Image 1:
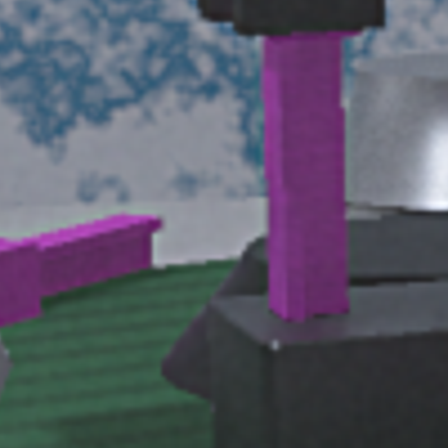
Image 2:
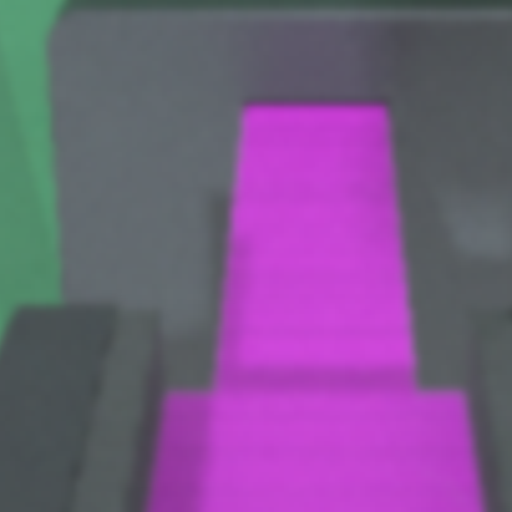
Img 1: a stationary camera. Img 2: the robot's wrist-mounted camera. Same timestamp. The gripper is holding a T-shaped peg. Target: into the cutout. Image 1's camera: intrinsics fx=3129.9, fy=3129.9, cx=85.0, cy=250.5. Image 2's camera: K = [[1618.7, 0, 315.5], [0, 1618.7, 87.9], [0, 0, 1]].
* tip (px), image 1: (311, 311)
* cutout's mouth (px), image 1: (311, 312)
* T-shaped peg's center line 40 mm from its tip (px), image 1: (305, 80)
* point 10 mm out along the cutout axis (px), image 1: (309, 255)
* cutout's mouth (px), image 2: (315, 168)
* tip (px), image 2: (315, 169)
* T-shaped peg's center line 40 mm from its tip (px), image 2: (315, 430)
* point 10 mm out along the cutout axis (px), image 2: (316, 219)
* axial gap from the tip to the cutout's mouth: 0.2 mm
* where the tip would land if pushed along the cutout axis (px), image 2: (315, 168)
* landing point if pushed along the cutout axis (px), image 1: (311, 312)
